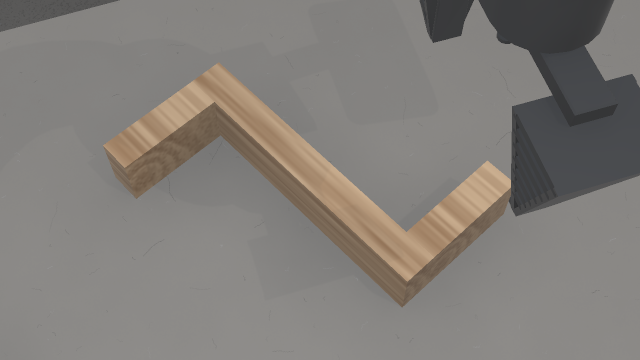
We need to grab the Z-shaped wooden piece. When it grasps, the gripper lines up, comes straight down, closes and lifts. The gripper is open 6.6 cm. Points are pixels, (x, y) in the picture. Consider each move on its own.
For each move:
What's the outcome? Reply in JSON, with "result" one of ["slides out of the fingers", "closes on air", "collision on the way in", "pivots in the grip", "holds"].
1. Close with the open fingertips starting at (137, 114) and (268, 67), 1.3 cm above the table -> {"result": "slides out of the fingers"}
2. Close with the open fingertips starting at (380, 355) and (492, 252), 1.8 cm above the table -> {"result": "closes on air"}
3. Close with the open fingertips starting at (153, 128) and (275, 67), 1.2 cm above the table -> {"result": "collision on the way in"}
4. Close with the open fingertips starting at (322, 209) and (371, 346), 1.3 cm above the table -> {"result": "collision on the way in"}
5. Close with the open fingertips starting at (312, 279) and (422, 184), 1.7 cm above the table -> {"result": "holds"}
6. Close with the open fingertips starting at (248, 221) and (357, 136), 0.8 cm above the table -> {"result": "holds"}
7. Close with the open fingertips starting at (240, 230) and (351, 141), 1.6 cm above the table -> {"result": "holds"}
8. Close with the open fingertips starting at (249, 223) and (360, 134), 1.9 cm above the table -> {"result": "holds"}
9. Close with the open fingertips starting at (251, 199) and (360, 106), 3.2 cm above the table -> {"result": "closes on air"}
